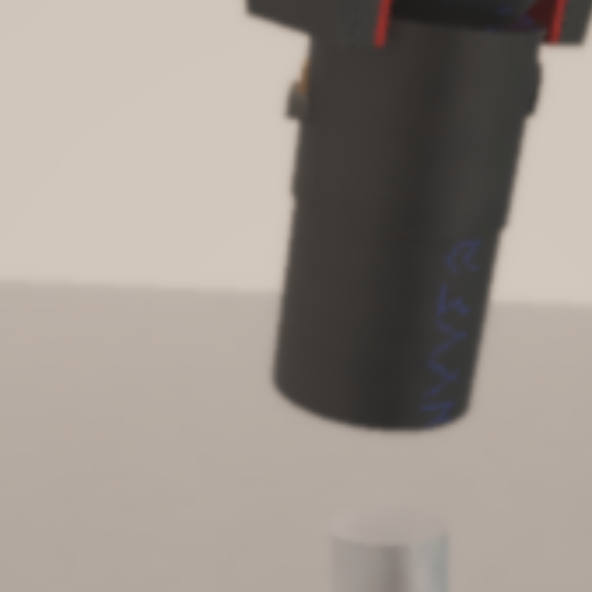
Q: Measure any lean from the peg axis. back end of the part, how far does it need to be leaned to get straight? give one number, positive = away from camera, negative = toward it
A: +8.0°

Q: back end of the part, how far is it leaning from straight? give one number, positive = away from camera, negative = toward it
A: -8.0°

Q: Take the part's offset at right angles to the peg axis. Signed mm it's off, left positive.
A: 1.4 mm

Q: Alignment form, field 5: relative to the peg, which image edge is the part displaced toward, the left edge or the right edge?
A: Left edge

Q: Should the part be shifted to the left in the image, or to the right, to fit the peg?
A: It should be shifted to the right.

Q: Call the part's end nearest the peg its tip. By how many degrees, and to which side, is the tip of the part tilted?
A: 8.4° to the left

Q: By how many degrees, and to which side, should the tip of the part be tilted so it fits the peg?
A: 8.4° to the right

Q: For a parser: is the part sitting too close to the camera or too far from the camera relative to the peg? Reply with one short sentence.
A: It is too far from the camera.

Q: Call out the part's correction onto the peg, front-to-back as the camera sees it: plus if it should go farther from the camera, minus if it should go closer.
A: -4.3 mm

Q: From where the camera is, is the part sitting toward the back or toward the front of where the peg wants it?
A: back
